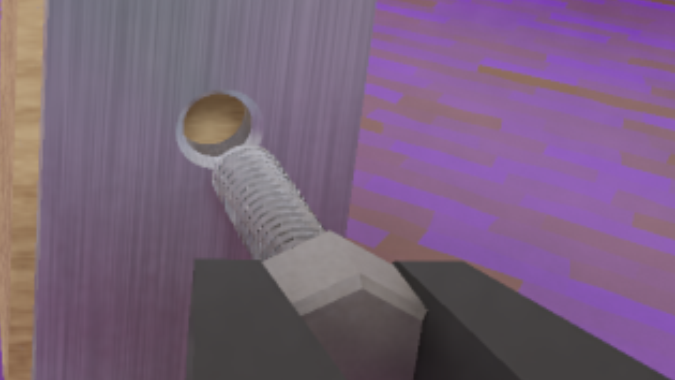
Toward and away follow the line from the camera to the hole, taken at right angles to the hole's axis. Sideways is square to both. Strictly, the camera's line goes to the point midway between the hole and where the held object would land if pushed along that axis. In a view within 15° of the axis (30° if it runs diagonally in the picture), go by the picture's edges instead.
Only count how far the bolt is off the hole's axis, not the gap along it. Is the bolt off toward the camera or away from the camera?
away from the camera
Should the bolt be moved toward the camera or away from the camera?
toward the camera
